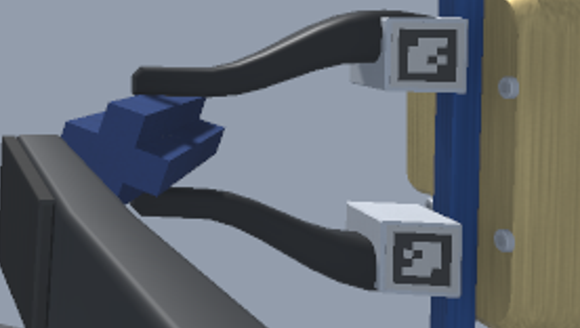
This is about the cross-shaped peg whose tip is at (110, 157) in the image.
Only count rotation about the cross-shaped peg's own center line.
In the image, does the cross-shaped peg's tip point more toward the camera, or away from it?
Toward
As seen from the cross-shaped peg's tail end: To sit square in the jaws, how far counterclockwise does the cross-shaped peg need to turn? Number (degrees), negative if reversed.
-16
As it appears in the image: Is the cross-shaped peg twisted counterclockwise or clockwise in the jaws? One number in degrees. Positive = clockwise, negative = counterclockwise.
+16
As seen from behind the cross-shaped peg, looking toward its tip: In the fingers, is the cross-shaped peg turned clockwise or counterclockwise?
Counterclockwise
